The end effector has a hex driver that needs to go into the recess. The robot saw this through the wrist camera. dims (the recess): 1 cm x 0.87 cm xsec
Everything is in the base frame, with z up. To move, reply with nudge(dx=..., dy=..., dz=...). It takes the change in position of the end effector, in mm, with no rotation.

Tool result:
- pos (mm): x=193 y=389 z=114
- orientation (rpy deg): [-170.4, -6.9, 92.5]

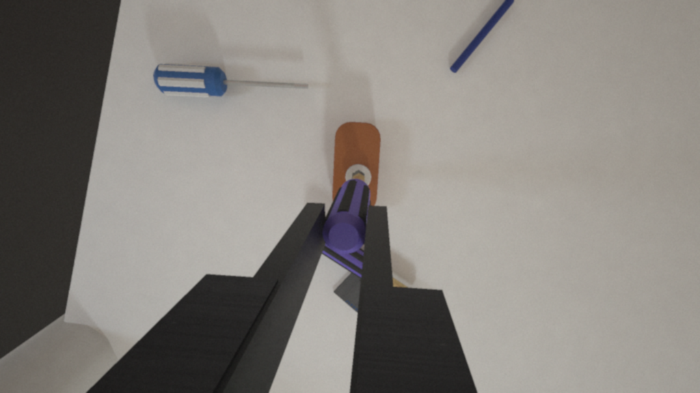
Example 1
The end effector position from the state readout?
x=193 y=389 z=114

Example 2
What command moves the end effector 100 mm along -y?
nudge(dx=0, dy=-100, dz=0)
